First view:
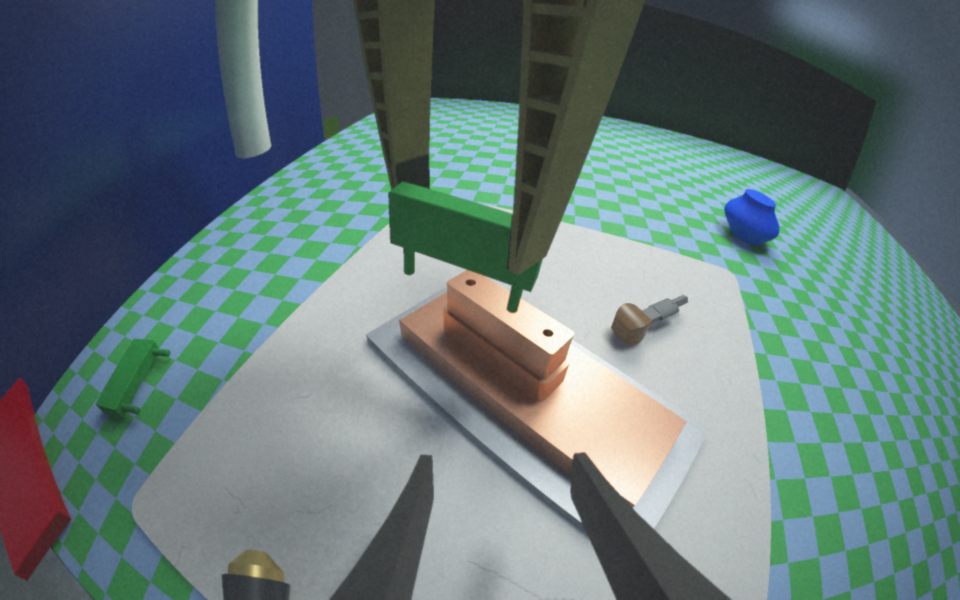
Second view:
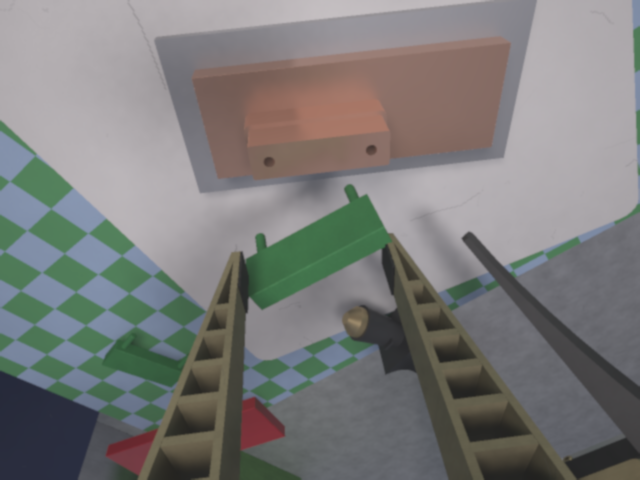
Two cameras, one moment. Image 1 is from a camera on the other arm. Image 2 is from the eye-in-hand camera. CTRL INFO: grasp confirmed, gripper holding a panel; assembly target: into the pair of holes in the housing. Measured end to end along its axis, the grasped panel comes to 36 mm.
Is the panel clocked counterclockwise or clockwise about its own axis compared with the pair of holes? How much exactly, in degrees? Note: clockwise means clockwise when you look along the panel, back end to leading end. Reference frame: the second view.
23° counterclockwise
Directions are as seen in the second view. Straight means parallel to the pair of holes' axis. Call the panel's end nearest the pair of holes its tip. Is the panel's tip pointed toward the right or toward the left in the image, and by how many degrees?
Toward the left, 6°
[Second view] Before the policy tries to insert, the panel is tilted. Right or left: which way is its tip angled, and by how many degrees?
Left, 6 degrees
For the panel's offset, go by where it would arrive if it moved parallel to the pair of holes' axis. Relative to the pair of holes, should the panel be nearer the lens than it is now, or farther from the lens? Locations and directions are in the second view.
Nearer
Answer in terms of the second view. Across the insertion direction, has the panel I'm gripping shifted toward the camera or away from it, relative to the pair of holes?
It has shifted away from the camera.
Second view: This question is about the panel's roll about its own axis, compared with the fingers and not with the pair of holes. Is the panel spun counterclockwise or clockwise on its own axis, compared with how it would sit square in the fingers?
Counterclockwise
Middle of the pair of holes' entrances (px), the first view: (507, 306)
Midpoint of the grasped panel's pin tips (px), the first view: (458, 290)
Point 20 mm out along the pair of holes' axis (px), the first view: (511, 266)
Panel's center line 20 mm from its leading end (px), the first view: (463, 248)
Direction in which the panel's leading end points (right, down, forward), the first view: [-0.11, 0.70, 0.70]
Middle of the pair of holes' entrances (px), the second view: (320, 156)
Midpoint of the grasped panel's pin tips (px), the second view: (303, 212)
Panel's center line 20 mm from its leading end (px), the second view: (312, 241)
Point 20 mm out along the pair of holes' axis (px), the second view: (325, 181)
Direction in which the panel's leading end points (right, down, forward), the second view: [-0.19, -0.60, 0.77]
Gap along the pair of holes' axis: 12.7 mm
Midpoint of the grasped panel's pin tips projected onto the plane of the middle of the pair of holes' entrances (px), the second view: (301, 195)
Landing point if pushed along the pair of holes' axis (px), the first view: (458, 315)
